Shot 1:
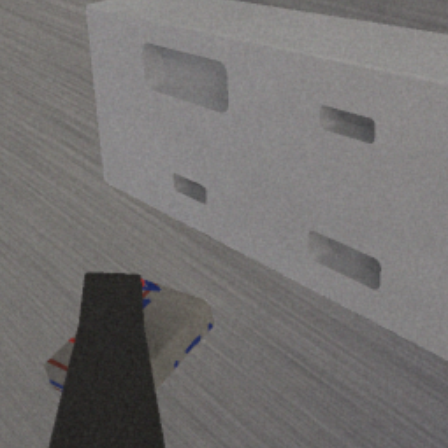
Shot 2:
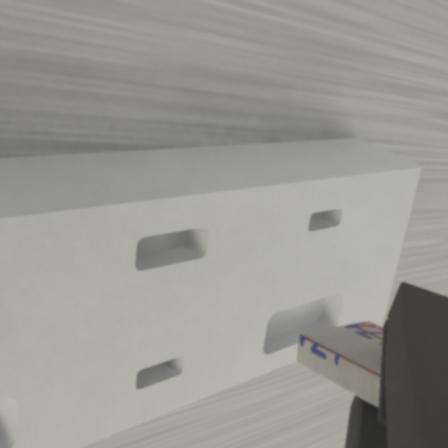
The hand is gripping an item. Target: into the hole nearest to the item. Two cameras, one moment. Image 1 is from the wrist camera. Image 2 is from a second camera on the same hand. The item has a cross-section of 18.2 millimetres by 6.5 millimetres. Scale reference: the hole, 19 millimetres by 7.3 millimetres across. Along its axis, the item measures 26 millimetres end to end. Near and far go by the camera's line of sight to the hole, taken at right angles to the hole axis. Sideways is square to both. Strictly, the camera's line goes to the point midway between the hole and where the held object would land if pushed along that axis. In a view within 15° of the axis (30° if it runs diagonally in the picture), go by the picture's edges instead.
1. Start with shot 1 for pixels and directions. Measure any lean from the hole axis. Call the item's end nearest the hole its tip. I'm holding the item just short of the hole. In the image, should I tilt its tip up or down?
Down
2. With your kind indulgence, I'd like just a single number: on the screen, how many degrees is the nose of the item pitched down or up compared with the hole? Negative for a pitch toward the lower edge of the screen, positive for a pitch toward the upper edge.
+18°
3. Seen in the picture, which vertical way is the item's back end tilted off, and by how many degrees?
Down, 18°
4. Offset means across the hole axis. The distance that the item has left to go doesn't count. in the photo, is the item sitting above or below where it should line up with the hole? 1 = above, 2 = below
1
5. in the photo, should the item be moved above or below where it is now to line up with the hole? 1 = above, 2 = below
2
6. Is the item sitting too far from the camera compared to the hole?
Yes
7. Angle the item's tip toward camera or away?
toward
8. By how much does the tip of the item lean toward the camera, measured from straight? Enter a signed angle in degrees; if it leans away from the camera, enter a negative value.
-5°
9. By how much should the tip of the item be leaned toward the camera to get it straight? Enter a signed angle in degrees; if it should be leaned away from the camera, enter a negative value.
5°
